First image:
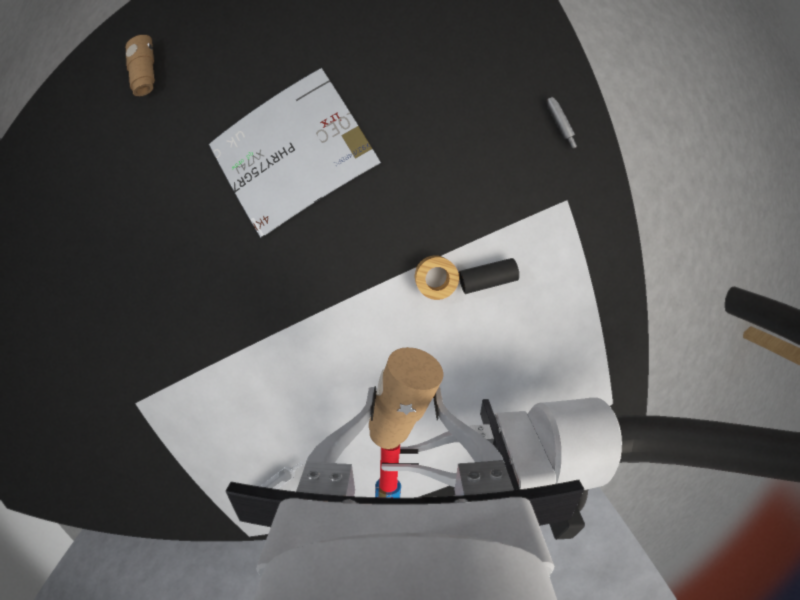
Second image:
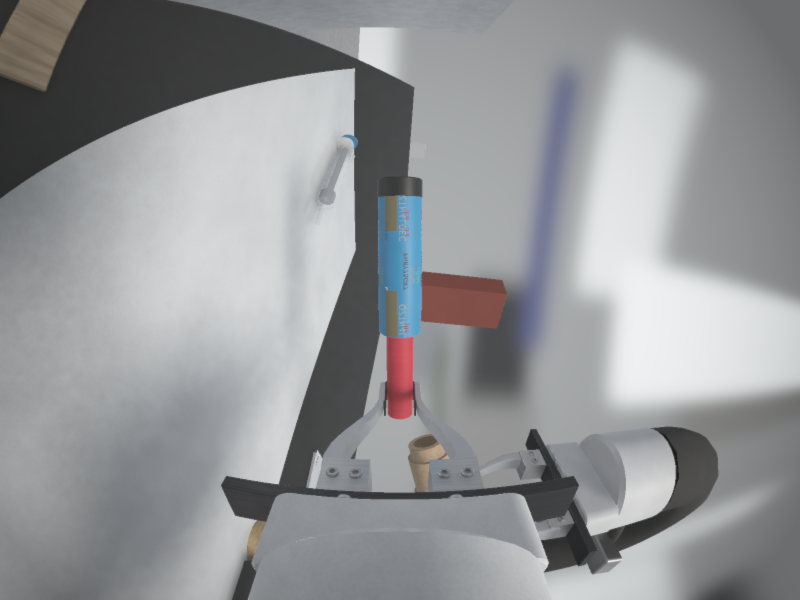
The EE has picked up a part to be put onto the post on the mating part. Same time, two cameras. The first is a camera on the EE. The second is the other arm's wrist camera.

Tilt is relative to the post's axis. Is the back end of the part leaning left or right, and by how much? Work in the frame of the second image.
Right, 14°
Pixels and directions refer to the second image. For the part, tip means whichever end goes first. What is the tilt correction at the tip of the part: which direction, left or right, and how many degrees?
Right, 14°
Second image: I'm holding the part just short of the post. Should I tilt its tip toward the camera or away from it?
Toward the camera.
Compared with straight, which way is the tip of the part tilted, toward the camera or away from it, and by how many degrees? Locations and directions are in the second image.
Away from the camera, 12°
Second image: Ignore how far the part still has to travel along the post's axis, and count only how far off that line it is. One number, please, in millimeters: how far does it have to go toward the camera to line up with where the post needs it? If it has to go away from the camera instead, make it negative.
+4 mm
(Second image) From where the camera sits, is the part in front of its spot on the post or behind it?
behind
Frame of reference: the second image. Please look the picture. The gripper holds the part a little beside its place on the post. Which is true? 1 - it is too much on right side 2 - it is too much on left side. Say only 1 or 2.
1
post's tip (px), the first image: [390, 444]
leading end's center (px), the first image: [385, 434]
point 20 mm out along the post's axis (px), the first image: [391, 423]
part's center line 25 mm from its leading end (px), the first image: [396, 411]
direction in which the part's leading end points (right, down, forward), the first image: [-0.27, 0.80, 0.54]
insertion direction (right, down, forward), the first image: [-0.06, 0.94, 0.33]
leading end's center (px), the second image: [425, 441]
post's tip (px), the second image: [400, 412]
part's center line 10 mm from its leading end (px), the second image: [429, 455]
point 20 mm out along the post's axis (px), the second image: [400, 441]
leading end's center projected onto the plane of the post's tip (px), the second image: [427, 409]
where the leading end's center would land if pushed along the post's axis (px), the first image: [384, 459]
